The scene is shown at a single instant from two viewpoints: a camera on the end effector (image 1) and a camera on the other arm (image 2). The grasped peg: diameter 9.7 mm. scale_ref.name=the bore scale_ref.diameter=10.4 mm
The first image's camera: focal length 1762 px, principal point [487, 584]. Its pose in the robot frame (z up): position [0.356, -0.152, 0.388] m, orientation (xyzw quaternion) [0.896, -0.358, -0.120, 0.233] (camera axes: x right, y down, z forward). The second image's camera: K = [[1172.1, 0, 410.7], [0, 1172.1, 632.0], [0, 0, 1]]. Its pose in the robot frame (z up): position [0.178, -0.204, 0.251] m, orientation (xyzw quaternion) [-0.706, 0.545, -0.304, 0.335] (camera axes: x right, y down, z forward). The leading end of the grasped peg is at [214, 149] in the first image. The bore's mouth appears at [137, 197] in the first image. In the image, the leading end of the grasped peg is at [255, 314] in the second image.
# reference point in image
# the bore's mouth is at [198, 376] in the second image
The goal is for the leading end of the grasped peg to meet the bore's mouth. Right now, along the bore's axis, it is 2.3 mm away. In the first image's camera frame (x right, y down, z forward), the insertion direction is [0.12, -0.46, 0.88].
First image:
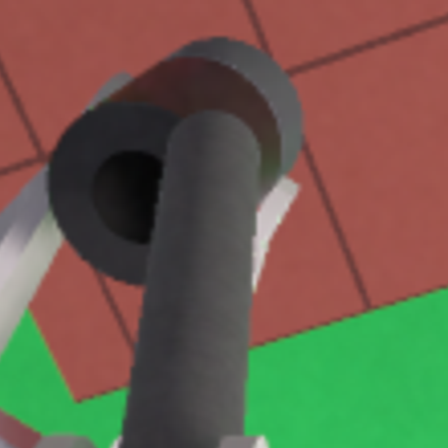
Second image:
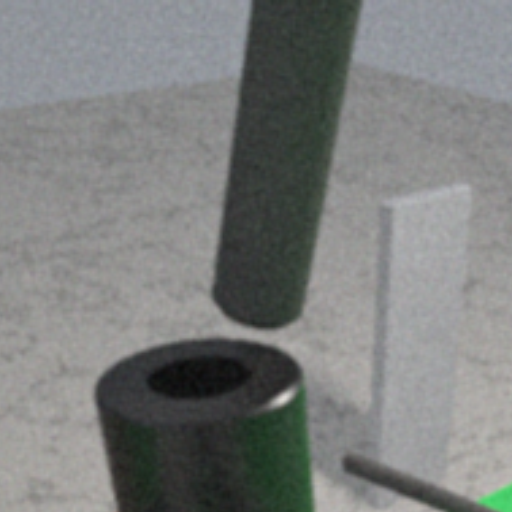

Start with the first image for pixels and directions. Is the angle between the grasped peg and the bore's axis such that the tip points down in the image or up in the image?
up
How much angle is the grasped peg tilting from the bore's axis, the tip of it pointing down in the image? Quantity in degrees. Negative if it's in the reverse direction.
-9
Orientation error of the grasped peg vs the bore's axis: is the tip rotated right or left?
left
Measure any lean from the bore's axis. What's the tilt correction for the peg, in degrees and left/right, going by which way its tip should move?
12° right
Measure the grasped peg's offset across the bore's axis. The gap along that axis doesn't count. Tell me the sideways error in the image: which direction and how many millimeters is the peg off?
Right, 10 mm
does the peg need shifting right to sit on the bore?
no
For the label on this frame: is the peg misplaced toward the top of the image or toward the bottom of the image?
Top
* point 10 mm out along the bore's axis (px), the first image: [109, 222]
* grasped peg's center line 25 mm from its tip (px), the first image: [202, 255]
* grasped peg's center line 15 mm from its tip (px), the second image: [279, 171]
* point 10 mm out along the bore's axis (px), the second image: [184, 277]
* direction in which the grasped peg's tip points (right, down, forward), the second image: [-0.23, 0.77, 0.60]
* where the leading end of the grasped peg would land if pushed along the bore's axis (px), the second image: [257, 335]
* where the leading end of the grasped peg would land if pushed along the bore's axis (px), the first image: [219, 144]
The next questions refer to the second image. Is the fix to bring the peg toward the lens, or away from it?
Toward the lens, 9 mm.
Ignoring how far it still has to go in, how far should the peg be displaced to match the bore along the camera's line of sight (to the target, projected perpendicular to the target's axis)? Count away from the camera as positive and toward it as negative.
-9 mm
